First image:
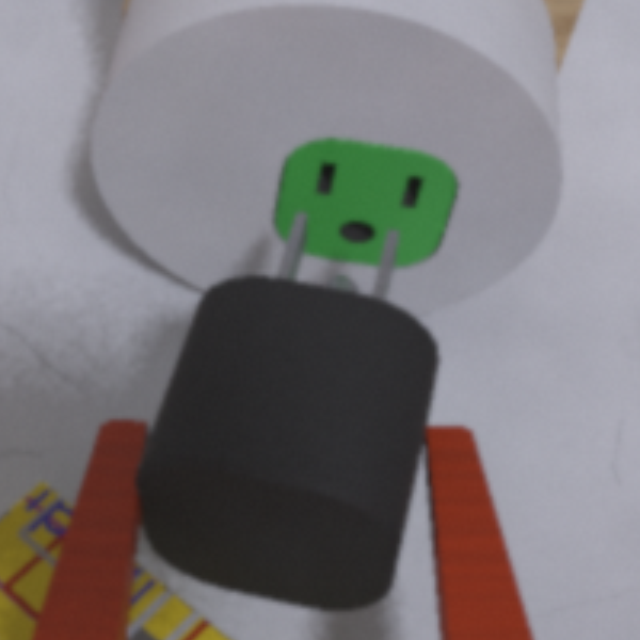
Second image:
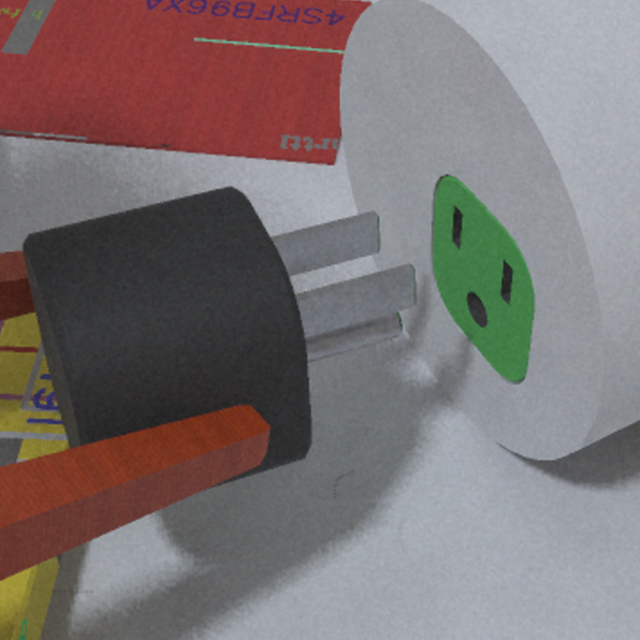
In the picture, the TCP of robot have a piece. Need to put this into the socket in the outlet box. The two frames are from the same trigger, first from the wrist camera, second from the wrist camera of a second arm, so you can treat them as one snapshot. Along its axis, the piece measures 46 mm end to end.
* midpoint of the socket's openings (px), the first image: (363, 207)
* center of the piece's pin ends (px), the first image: (345, 258)
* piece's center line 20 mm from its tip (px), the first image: (313, 371)
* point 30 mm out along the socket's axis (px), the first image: (348, 377)
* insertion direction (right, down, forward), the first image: [0.09, -0.65, 0.76]
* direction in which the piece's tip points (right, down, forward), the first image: [0.22, -0.61, 0.76]
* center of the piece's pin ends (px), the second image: (396, 286)
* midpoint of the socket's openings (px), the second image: (479, 280)
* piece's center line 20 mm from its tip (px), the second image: (257, 324)
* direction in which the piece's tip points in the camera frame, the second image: [0.91, -0.24, 0.33]
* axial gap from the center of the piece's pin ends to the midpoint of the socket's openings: 12.3 mm
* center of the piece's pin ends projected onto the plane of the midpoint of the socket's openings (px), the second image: (472, 256)
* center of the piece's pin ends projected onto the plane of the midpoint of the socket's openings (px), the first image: (351, 192)
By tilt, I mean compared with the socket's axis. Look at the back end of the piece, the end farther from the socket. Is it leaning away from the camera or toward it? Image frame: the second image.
Away
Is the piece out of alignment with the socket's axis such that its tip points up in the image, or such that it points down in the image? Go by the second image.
down
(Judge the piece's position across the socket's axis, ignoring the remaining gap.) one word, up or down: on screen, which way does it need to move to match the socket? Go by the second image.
down
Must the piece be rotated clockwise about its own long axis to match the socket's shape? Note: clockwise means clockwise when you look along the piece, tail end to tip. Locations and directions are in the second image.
yes
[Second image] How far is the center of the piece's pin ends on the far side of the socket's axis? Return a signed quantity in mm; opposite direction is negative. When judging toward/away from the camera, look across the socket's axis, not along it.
-0.9
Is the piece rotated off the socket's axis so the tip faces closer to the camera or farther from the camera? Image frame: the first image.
farther
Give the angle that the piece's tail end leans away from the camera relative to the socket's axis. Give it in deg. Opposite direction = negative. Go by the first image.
-2
